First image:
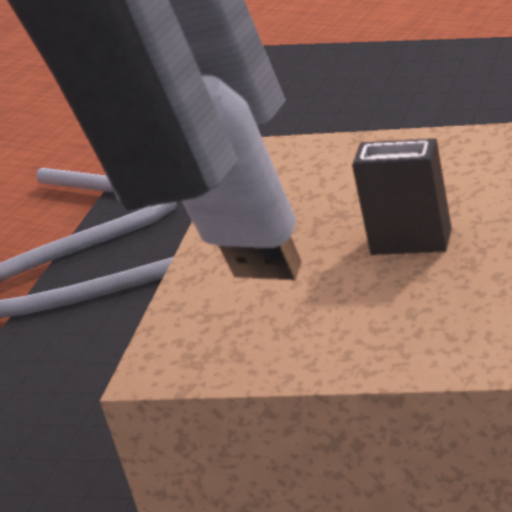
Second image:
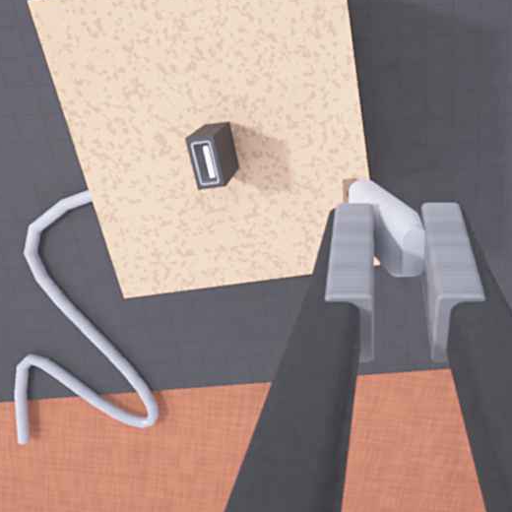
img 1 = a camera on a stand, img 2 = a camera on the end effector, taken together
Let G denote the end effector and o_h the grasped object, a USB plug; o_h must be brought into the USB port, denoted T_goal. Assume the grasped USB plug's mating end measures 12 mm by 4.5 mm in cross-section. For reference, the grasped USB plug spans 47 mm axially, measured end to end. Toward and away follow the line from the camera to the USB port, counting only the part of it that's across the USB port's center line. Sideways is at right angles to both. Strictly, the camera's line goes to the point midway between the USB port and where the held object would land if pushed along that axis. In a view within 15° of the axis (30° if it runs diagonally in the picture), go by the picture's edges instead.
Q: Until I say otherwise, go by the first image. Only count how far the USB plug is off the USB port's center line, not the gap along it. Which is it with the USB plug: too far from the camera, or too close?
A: Too close to the camera, 34.4 mm.
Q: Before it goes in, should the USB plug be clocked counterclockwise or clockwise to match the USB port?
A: counterclockwise
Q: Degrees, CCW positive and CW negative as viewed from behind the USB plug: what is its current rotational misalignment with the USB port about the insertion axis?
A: -6°
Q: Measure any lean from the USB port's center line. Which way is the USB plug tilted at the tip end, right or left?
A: Right
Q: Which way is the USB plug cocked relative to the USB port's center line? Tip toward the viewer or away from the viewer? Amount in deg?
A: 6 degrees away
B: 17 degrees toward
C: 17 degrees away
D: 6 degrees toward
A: C
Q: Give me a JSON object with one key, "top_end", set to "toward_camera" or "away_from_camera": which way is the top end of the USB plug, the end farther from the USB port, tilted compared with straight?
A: {"top_end": "toward_camera"}
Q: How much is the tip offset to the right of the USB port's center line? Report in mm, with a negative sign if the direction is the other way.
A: -28.2
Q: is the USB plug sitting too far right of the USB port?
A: no
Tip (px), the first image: [268, 269]
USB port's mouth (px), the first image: [394, 150]
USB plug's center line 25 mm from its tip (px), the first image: [226, 180]
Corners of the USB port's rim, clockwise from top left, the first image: [366, 145], [425, 142], [422, 154], [362, 158]
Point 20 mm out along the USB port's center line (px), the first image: [377, 63]
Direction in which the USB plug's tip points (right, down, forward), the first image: [0.16, 0.66, 0.74]
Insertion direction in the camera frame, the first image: [0.12, 0.85, 0.50]
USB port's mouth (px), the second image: [205, 163]
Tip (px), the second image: [349, 196]
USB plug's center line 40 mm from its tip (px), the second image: [401, 241]
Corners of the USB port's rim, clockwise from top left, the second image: [192, 144], [208, 142], [218, 181], [202, 183]
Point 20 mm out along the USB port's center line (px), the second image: [186, 182]
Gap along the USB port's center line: 0.9 mm
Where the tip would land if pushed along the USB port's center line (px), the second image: [349, 195]
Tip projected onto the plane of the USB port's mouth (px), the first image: [269, 273]
